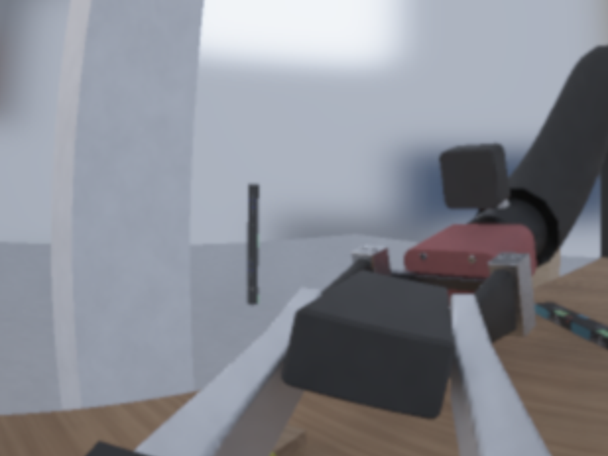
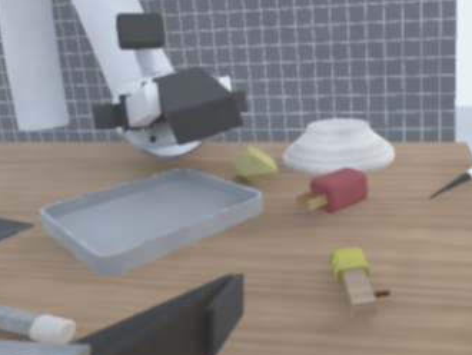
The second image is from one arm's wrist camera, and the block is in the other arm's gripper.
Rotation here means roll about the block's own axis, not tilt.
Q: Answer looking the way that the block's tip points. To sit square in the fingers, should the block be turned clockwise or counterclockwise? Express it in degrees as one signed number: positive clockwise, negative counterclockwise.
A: -11

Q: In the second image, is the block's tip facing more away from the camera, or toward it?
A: toward

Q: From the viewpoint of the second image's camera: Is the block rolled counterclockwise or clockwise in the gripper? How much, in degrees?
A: counterclockwise, 11 degrees

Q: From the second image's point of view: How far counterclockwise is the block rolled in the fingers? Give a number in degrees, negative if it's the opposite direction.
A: 11
